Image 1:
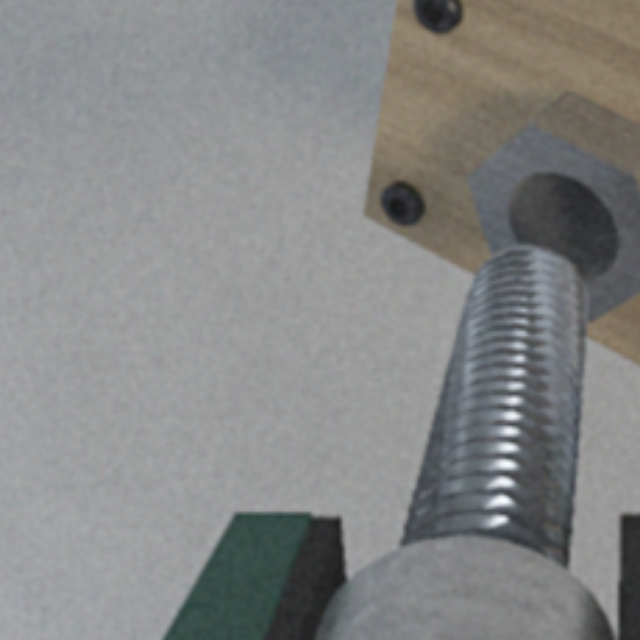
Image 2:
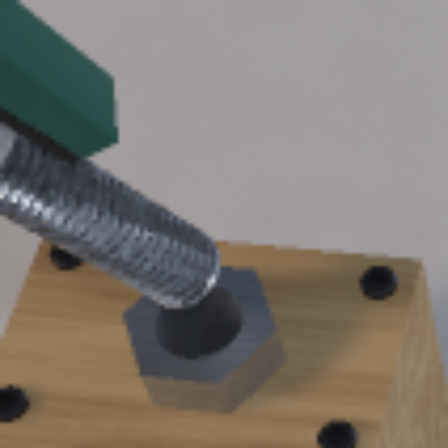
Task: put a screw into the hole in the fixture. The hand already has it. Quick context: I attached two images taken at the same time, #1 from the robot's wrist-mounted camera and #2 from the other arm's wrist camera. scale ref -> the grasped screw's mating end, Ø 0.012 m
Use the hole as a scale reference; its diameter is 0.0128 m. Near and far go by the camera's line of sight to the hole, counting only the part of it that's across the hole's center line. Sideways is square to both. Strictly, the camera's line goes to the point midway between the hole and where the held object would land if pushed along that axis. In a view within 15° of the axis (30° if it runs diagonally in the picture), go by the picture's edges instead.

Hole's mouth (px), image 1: (562, 227)
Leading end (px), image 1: (528, 296)
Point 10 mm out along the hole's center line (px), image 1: (513, 282)
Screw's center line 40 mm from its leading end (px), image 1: (477, 606)
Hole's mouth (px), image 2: (199, 321)
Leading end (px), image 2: (188, 271)
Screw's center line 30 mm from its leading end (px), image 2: (43, 185)
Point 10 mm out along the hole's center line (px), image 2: (183, 280)
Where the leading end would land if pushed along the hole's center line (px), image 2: (199, 301)
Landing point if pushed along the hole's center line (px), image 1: (562, 256)
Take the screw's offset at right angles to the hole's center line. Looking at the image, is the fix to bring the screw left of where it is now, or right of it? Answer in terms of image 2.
The fix is to bring it left.
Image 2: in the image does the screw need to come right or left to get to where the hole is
left
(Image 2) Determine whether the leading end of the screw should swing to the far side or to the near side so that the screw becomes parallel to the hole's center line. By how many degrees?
Near side, 1°
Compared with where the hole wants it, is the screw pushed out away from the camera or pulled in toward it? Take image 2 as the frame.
Pushed out
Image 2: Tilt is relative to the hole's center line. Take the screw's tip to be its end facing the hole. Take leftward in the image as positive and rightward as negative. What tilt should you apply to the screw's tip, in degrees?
26°
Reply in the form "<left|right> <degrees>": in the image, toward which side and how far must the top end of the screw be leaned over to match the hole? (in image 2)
right 26
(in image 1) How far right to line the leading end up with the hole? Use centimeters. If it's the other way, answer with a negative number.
-0.20
